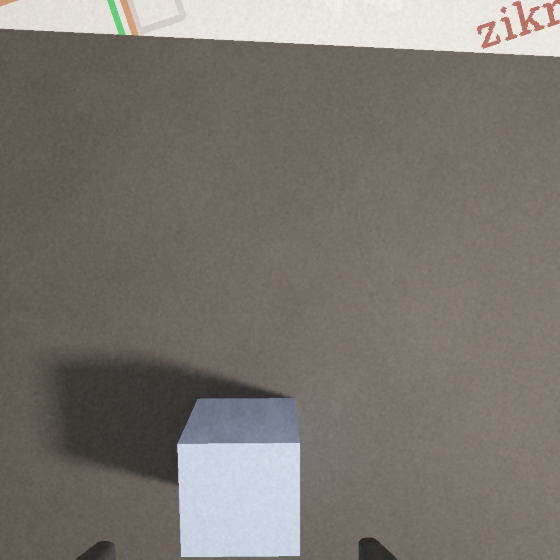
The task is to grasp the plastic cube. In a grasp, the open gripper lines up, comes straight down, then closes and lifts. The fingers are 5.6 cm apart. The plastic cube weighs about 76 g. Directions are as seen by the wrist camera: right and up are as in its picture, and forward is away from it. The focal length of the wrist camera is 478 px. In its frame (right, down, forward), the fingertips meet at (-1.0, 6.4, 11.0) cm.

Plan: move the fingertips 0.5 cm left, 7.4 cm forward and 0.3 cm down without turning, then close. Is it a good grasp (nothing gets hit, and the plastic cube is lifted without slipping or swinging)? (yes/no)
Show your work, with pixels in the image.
Open fingertips: (168, 456) and (313, 454)
Their height above the table: 3.2 cm
Way in: clear.
The fingers overlap it by 1.2 cm from their tips.
Width at the pads: 4.3 cm
Once gripped, the pads press on it head-on.
Weight: about 76 g
Center of mass: (243, 469), 1.1 cm horizontally from the middle of where it's gripped
The pads can hold that.
Answer: yes

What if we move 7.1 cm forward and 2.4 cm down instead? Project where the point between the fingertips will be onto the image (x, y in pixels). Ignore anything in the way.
(253, 514)

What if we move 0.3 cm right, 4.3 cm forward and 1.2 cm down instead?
(259, 516)
